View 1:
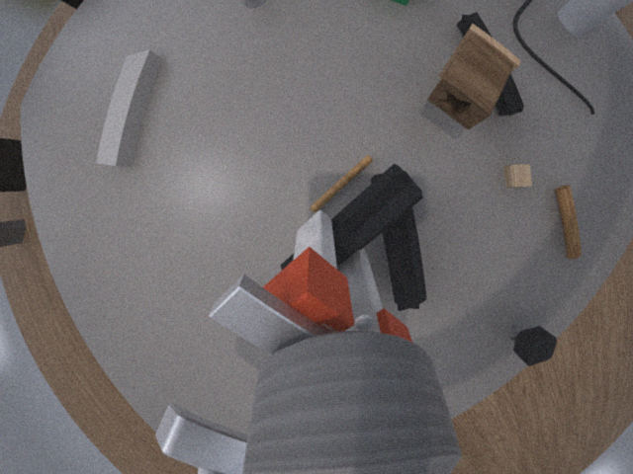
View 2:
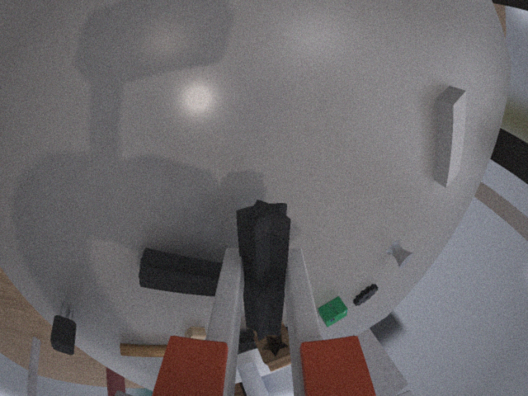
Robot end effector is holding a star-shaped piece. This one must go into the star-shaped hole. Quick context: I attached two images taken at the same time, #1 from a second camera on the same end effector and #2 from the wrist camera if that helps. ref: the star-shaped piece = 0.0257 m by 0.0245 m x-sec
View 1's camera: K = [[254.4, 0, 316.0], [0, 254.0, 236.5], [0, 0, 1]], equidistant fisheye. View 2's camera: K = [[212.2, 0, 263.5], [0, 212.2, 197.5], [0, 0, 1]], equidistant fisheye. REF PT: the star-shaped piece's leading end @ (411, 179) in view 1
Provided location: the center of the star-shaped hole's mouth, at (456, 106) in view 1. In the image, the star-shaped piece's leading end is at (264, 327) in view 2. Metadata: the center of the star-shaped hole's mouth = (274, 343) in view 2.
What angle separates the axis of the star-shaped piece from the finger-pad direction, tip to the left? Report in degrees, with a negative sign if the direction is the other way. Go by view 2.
0.0

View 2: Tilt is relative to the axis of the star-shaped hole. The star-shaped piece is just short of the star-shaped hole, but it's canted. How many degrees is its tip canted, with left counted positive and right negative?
+9.4°

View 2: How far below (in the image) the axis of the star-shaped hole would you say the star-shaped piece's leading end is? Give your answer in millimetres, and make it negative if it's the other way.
0.0

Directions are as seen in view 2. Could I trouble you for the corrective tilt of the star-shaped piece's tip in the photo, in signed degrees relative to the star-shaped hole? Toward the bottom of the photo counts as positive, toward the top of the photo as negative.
-14.3°

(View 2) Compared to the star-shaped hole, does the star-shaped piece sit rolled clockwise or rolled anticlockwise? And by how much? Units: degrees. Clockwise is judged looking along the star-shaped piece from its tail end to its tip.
19.7 deg clockwise

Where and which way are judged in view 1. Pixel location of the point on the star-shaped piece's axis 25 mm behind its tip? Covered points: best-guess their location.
(377, 208)

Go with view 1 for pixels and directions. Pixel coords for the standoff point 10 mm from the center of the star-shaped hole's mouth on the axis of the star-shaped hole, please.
(450, 117)

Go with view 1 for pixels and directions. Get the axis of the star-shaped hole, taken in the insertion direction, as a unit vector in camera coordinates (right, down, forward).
[0.55, -0.82, -0.17]

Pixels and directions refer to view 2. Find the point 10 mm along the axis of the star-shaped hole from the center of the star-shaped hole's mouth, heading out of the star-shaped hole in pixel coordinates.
(273, 341)

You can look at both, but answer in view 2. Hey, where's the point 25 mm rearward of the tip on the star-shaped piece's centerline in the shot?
(264, 308)

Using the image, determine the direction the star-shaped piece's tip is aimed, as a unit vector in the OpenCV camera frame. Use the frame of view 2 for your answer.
[0.00, 0.92, 0.39]

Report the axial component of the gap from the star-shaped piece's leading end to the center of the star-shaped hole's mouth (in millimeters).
56.5

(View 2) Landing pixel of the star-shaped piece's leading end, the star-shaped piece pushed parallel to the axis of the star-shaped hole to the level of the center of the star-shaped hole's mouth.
(274, 343)

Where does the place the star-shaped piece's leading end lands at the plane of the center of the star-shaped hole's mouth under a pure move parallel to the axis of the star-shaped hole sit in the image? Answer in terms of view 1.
(456, 106)

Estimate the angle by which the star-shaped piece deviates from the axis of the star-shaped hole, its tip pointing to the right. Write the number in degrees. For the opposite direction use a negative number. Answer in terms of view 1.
15.2

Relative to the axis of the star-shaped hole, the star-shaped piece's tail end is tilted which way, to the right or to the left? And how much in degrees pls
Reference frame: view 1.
15.2 deg left
